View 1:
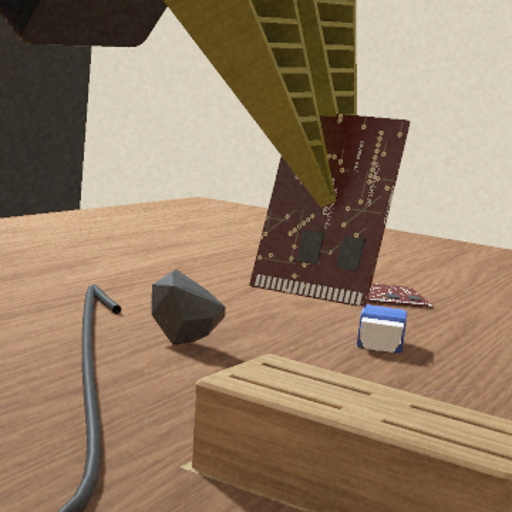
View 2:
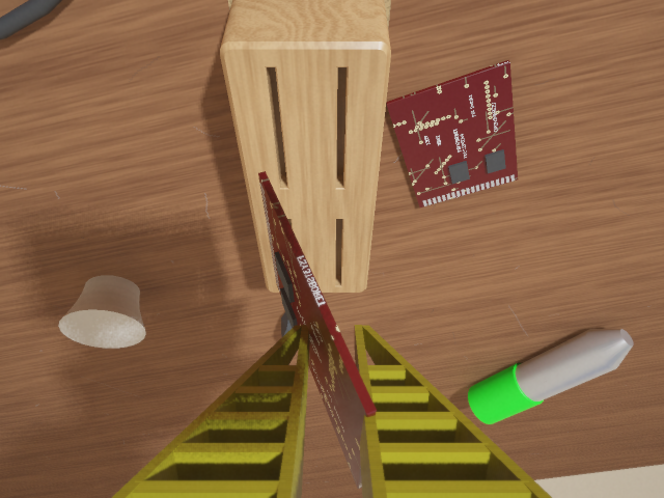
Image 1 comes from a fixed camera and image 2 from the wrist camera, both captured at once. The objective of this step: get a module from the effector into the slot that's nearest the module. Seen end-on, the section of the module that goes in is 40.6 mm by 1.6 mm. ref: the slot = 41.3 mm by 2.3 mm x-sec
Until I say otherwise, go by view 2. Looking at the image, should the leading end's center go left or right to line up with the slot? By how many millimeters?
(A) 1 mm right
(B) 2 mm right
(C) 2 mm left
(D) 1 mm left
D
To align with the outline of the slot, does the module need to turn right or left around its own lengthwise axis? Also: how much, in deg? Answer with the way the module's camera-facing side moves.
0°
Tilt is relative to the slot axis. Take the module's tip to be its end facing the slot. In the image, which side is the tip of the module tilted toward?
Left
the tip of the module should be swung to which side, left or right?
right
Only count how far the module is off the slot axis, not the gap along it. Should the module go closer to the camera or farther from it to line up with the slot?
Closer
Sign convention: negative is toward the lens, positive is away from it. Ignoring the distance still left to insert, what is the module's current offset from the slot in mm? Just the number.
5
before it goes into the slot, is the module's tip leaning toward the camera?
no
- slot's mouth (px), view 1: (284, 391)
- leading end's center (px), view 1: (305, 296)
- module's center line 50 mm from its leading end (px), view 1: (344, 136)
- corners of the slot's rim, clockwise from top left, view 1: (228, 376), (233, 374), (343, 406), (339, 408)
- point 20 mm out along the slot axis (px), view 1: (289, 329)
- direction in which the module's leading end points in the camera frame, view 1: [-0.23, 0.97, -0.06]
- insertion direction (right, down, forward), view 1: [-0.09, 0.95, 0.29]
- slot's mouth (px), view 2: (278, 135)
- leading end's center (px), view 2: (271, 234)
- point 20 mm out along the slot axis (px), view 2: (272, 187)
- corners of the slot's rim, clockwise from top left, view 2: (265, 68), (275, 68), (287, 188), (280, 188)
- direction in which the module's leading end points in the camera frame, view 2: [-0.37, -0.71, 0.60]
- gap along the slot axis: 31 mm
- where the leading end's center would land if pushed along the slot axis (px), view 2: (279, 149)
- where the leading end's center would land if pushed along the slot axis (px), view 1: (297, 395)
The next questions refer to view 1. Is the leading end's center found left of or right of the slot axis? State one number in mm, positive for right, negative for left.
4
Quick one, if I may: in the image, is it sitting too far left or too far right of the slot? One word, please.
right
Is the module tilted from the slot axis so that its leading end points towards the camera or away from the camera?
towards
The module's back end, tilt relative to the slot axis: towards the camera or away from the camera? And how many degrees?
away, 20°
